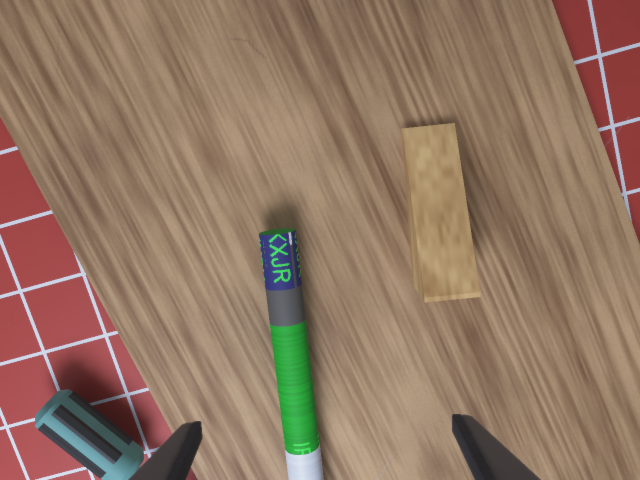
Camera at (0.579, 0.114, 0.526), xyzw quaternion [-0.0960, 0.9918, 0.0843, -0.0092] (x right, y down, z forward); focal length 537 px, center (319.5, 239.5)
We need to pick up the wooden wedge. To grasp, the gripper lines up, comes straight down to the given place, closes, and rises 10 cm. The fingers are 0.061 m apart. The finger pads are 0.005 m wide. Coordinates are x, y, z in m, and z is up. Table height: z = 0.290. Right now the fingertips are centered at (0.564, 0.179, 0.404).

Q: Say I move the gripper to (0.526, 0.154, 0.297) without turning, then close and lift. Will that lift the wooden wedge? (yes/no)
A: yes
